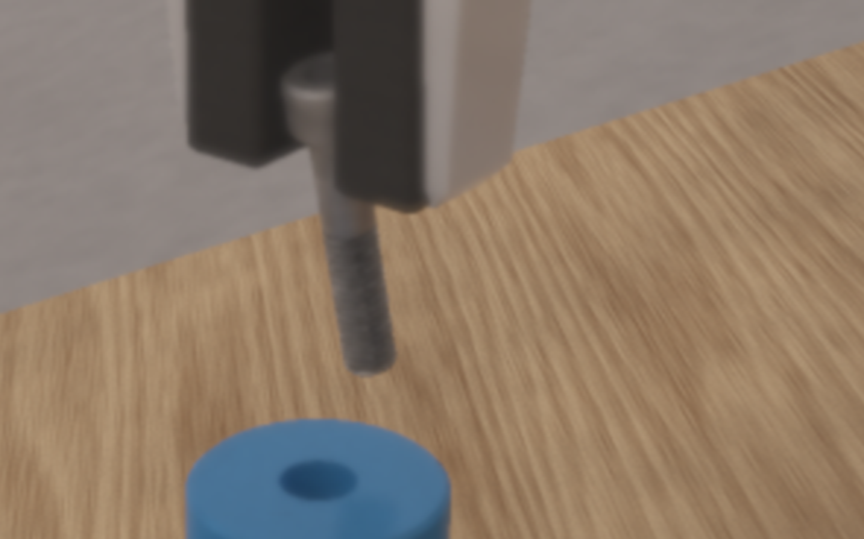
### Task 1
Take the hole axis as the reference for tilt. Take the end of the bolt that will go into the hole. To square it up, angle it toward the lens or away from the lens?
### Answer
Toward the lens

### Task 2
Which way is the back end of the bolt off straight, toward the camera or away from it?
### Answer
Toward the camera, by 9°.

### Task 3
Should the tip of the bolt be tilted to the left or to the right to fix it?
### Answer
The tip should be tilted to the left.

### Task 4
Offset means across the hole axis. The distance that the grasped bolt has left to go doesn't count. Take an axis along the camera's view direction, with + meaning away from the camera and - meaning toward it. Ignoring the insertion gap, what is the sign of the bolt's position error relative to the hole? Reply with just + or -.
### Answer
+

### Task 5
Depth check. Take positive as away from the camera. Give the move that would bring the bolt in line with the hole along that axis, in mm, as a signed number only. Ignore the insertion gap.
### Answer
-8

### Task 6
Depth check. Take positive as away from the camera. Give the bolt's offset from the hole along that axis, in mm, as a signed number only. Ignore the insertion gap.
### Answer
+8

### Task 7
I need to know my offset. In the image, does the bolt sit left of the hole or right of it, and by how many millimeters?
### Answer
Right of it, 4 mm

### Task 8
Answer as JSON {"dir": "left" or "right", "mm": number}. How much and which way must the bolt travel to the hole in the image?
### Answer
{"dir": "left", "mm": 4}
